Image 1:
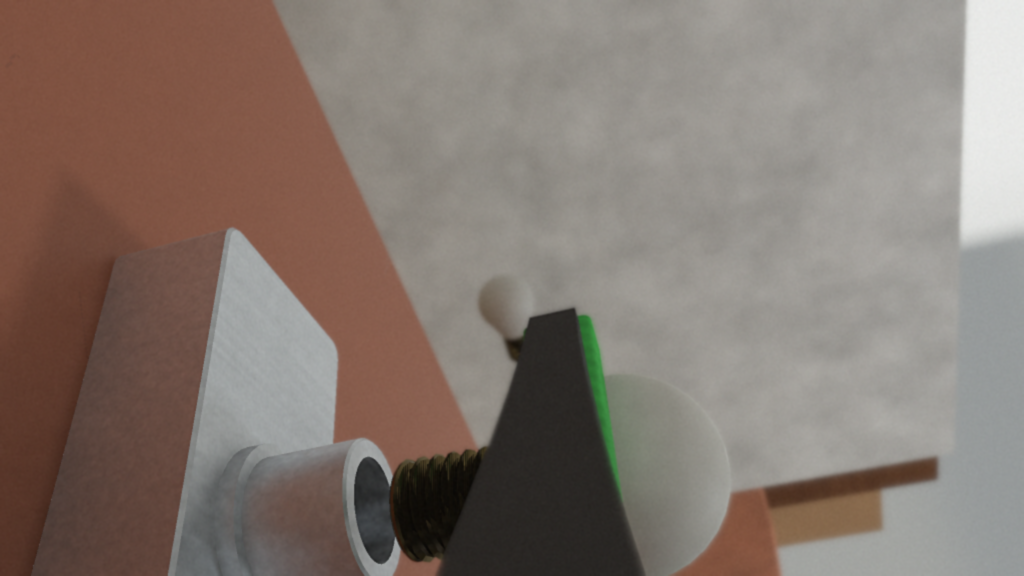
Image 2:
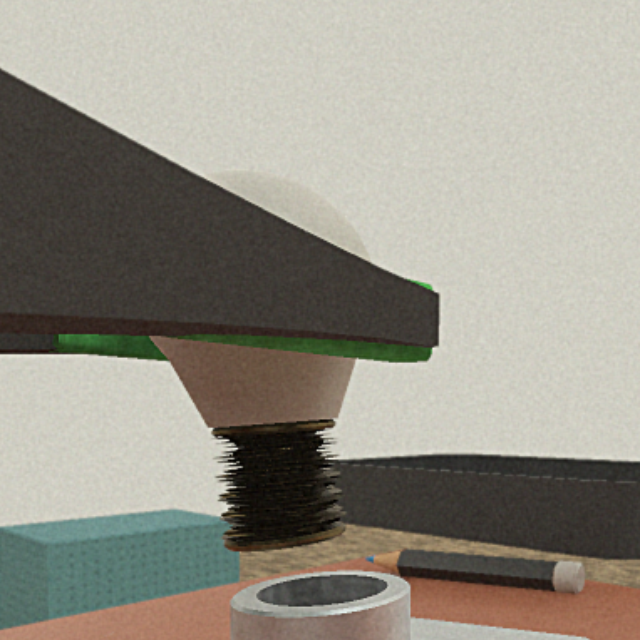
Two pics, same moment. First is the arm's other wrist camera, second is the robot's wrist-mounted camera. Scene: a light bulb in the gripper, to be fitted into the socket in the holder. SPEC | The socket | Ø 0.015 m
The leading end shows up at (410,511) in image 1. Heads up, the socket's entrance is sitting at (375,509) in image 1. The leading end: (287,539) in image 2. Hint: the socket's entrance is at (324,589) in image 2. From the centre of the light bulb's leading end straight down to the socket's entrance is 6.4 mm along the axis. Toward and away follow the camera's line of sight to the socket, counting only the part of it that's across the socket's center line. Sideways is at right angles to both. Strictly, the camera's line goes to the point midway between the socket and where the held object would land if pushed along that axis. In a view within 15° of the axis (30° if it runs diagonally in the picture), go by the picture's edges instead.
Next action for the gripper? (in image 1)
Swing the light bulb's back end 4.7° away from the camera, pivoting on its leading end. Move the light bulb 1.1 mm up in the image and 3.9 mm away from the camera. Then slide it straight in.
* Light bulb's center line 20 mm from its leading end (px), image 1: (551,487)
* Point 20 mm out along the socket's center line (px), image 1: (511,484)
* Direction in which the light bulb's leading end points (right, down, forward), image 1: [-0.94, 0.22, 0.25]
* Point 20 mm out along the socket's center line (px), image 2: (322,425)
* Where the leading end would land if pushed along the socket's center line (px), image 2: (287,592)
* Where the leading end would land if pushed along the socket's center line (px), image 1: (366,519)
